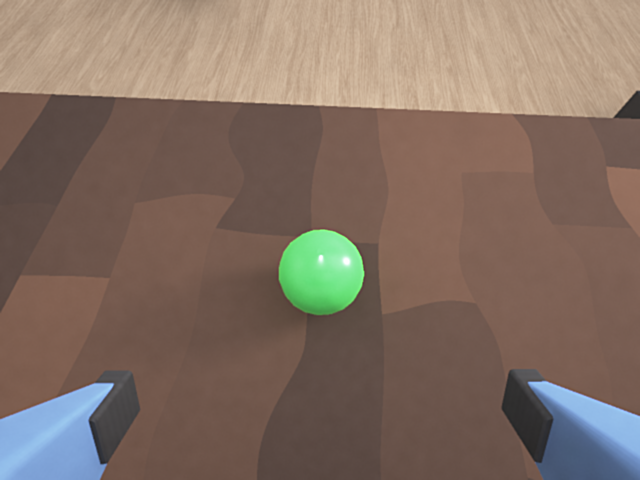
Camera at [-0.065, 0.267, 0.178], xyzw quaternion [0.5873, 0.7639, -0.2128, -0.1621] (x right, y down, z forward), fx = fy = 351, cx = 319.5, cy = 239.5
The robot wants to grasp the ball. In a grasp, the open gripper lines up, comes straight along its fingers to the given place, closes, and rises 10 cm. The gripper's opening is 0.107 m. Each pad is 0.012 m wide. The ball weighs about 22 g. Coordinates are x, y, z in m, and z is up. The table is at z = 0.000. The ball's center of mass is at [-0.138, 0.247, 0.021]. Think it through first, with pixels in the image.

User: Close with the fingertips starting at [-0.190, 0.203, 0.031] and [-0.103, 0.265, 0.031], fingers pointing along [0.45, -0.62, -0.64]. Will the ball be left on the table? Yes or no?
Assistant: Open fingertips: [268, 164] and [341, 345]
Their height above the table: 0.031 m
Way in: clear.
The fingers overlap it by 0.018 m from their tips.
Width at the pads: 0.038 m
Once gripped, the pads press on it about 10° from head-on.
Weight: about 22 g
Center of mass: [321, 272]
The pads can hold that.
Answer: No
